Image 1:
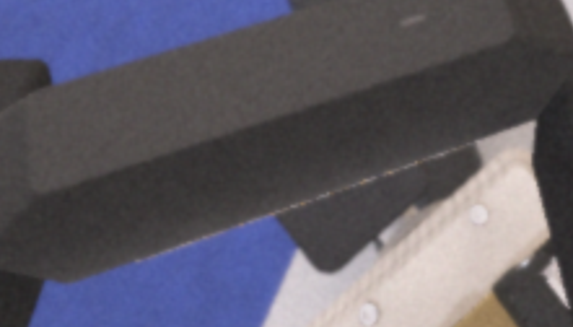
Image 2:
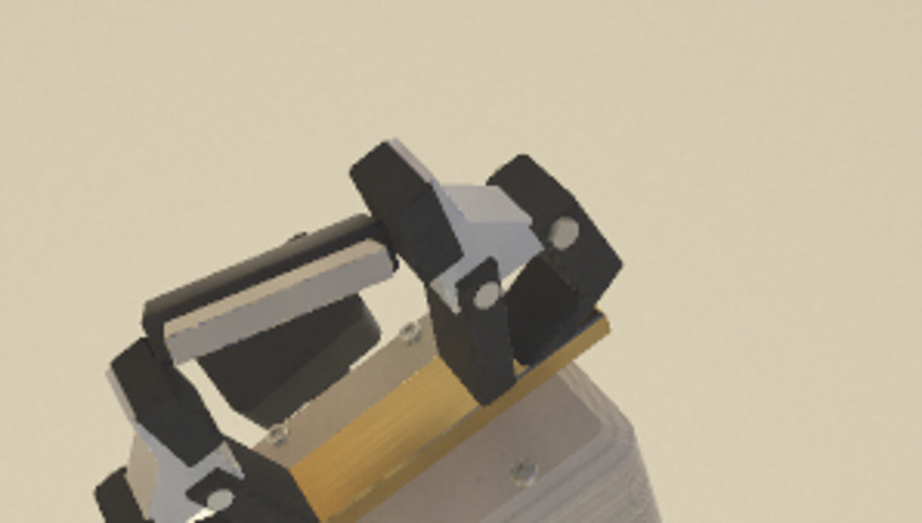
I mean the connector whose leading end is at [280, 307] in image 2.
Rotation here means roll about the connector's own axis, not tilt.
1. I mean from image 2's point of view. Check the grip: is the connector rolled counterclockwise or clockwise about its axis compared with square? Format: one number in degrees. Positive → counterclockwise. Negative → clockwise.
-16

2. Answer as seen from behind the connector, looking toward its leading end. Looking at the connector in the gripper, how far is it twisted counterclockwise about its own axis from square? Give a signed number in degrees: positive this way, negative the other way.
16

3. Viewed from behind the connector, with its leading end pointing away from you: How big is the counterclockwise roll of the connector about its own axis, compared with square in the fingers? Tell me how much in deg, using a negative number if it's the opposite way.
16

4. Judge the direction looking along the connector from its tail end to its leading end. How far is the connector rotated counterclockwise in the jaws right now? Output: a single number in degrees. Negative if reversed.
16
